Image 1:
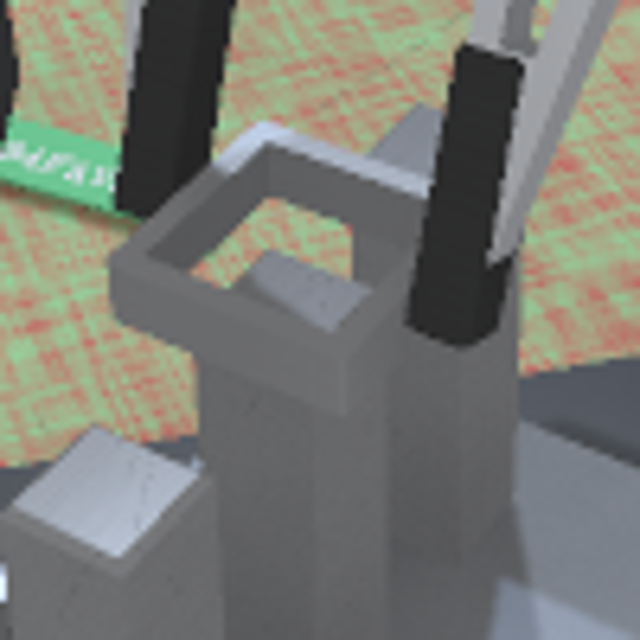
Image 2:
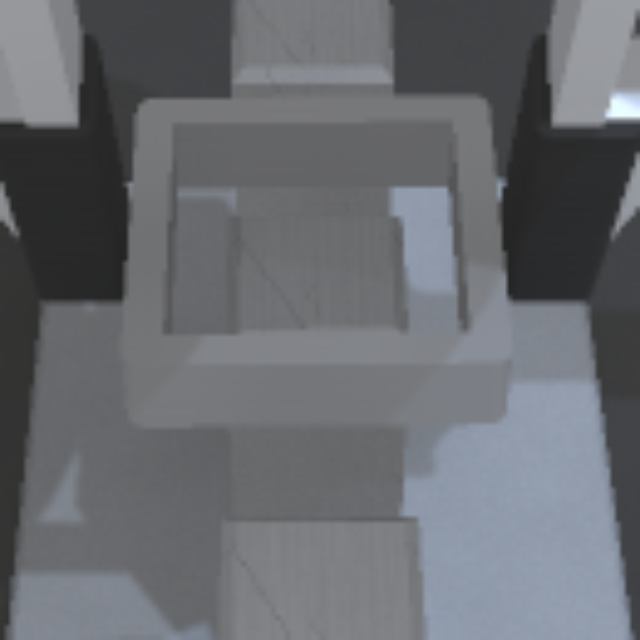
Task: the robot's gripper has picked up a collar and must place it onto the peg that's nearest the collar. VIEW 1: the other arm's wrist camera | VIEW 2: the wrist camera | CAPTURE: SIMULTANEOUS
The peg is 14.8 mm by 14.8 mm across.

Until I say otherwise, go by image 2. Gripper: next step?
It's lined up and straight, so push it straight on.
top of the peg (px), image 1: (289, 301)
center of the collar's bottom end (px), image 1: (300, 288)
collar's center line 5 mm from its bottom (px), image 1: (299, 251)
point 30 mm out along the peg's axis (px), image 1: (280, 65)
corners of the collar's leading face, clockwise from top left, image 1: (105, 319), (262, 174), (490, 258), (345, 421)
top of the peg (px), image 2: (316, 271)
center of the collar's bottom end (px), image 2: (314, 287)
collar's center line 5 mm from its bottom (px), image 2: (315, 245)
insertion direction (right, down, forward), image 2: [0.00, 0.67, 0.74]
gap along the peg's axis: 0.3 mm
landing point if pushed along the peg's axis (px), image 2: (314, 290)
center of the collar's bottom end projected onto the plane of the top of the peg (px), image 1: (300, 290)
